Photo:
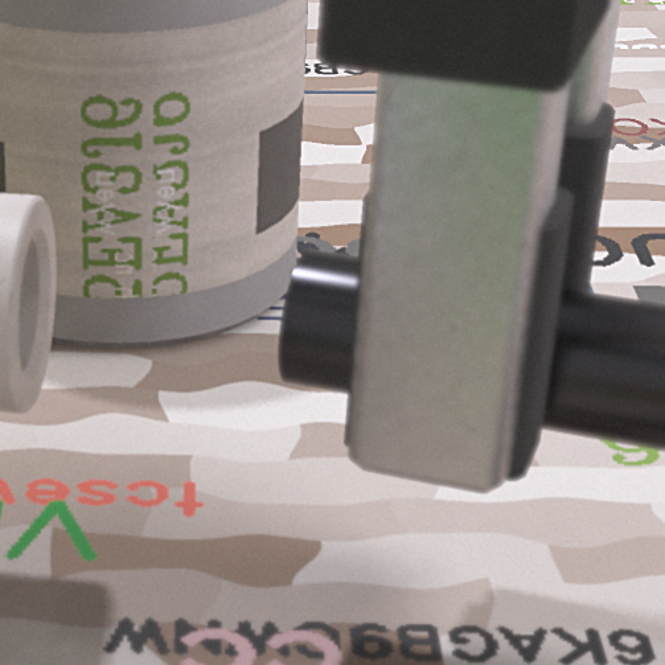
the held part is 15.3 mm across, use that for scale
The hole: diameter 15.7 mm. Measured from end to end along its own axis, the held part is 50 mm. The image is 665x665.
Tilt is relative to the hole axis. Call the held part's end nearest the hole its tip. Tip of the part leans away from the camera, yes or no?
Yes

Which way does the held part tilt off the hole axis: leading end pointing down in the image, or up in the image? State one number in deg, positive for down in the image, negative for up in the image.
-6

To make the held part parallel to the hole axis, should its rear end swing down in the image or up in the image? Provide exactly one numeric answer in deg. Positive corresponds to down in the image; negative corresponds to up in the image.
-6
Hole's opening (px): (35, 305)
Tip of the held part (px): (298, 316)
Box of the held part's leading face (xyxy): [278, 249, 317, 382]
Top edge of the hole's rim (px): (39, 237)
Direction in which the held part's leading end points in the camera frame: [-0.91, -0.19, 0.37]
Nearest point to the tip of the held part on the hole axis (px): (298, 323)
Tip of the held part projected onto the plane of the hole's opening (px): (34, 298)
